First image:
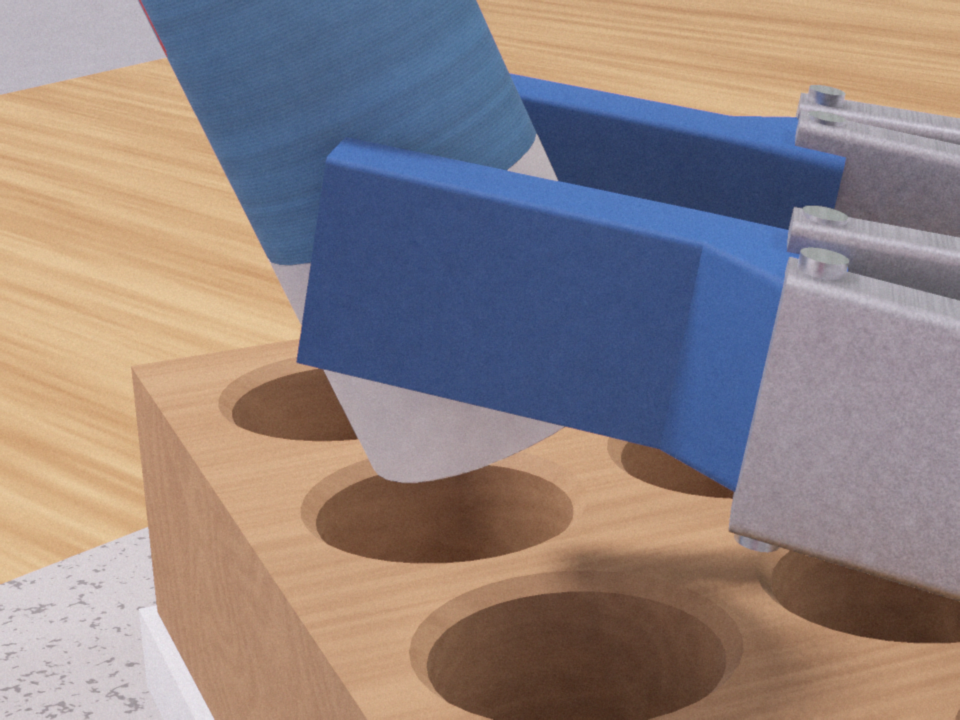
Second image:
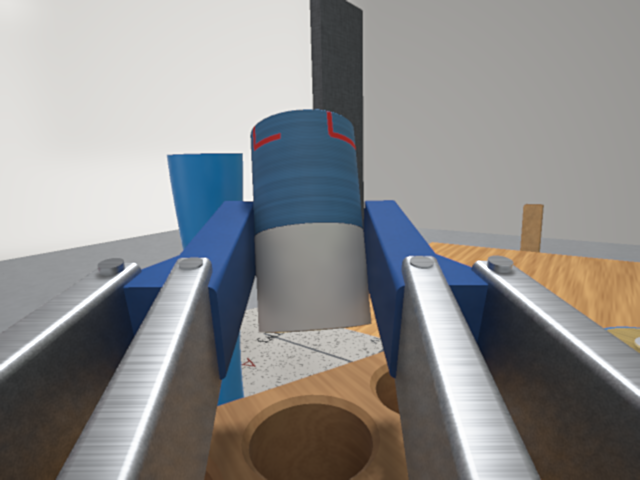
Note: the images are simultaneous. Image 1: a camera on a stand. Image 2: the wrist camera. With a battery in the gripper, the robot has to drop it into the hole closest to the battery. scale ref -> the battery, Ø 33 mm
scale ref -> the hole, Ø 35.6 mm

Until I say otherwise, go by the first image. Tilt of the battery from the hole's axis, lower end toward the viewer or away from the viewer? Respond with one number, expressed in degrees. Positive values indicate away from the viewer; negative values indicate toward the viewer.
-1
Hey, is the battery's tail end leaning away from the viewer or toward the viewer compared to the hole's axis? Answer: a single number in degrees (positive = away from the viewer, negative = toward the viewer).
+1
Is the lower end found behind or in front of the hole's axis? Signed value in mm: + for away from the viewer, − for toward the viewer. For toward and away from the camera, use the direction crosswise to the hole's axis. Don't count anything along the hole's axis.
+3.3
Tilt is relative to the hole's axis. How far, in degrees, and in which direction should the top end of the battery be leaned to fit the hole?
22° to the right
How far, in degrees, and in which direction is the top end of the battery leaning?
22° to the left
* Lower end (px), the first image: (503, 407)
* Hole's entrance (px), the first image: (575, 643)
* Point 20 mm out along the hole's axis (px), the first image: (570, 489)
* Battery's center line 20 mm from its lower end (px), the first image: (430, 255)
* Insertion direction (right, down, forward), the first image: [0.04, 0.94, 0.34]
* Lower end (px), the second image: (315, 328)
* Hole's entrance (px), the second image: (310, 434)
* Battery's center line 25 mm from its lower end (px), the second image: (309, 244)
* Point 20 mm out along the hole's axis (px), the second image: (308, 370)
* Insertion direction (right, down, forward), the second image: [0.03, 0.98, 0.20]
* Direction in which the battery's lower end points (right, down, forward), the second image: [0.07, 0.98, -0.18]
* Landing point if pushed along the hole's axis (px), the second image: (318, 416)
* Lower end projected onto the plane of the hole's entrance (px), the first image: (512, 632)
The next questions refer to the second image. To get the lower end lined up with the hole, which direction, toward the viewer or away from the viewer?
Toward
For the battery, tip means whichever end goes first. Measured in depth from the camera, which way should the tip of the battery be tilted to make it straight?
Away from the camera
